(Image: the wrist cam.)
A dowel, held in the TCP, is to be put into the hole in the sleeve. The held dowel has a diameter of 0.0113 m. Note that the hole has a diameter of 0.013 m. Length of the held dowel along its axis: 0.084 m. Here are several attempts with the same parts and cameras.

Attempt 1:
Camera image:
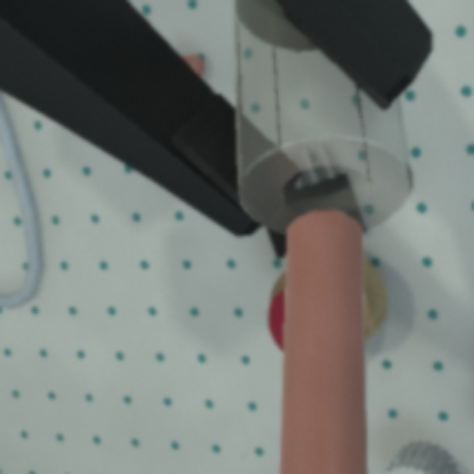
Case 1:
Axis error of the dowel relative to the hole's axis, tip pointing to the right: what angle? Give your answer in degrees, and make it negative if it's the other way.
5

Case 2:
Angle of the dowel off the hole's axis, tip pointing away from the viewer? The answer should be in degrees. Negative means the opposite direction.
0

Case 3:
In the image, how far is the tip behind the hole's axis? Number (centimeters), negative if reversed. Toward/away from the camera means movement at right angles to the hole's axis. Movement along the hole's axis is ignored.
0.65

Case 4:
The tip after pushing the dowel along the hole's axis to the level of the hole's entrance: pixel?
(324,217)

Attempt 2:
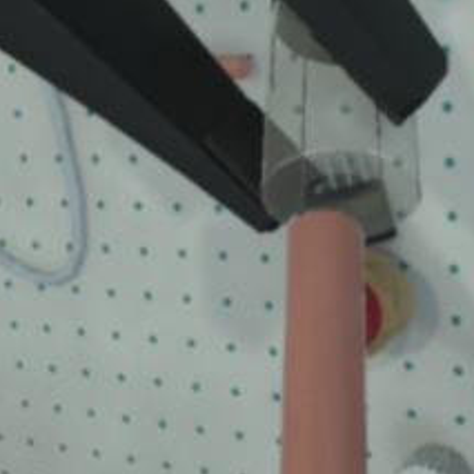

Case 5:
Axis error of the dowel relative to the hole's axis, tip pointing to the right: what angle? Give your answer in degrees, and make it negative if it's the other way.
0

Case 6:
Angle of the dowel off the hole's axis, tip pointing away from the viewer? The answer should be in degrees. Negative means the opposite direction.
0

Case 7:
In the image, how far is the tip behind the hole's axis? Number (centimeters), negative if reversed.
-0.52

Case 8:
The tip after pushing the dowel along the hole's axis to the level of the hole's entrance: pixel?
(325,178)

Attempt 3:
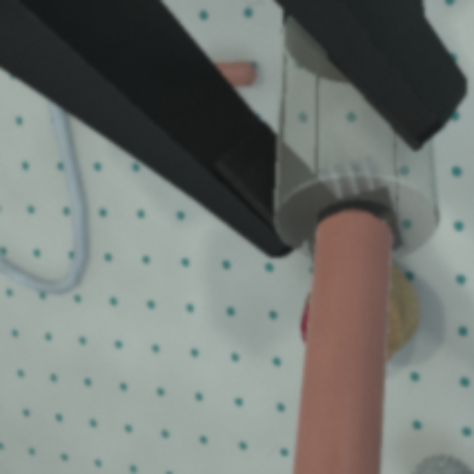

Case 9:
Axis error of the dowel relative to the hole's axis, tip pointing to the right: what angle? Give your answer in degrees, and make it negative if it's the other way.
4

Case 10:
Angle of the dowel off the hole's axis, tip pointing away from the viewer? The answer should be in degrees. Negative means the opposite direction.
0

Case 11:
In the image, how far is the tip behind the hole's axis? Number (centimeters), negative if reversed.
-0.32

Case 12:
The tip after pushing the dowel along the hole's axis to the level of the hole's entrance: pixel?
(355,212)

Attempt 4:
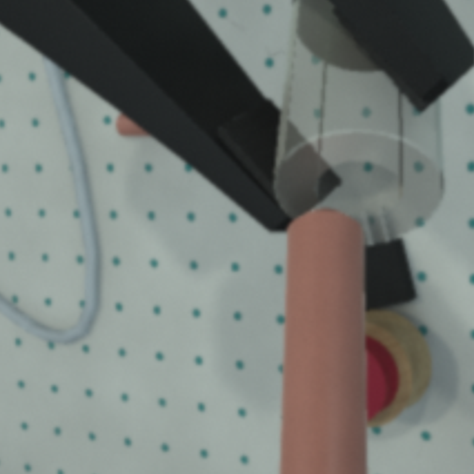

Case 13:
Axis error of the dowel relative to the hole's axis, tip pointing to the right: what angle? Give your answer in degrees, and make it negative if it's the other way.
-2

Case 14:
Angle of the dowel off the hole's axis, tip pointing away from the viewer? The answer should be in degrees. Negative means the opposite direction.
-5

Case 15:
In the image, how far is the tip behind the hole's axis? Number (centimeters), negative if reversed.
0.39

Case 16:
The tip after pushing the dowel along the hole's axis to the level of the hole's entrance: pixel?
(326,206)
